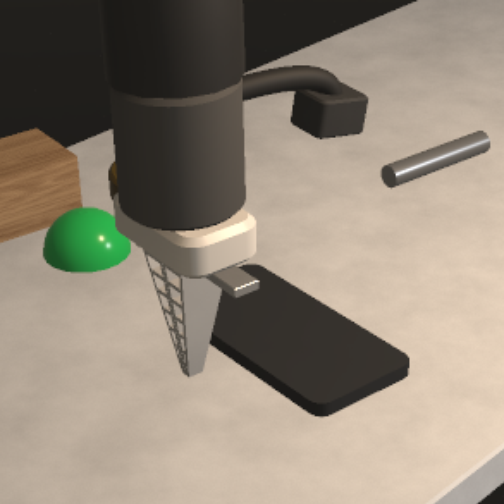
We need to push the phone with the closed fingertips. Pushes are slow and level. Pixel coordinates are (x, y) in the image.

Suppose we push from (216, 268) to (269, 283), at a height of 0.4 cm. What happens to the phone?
It slides, and turns clockwise by about 10° (seen from above).
